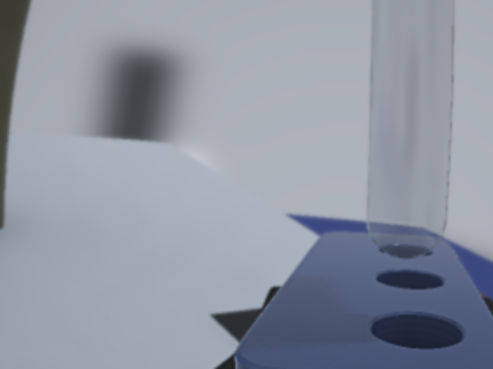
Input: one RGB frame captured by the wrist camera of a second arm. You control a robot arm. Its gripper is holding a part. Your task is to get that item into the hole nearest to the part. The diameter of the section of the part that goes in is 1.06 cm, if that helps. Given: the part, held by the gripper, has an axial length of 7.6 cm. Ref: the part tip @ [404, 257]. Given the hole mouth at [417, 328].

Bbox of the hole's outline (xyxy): [371, 312, 463, 347]
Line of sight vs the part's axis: 77°
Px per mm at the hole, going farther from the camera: 2.7
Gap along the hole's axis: 10.0 mm
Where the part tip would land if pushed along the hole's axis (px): [399, 327]
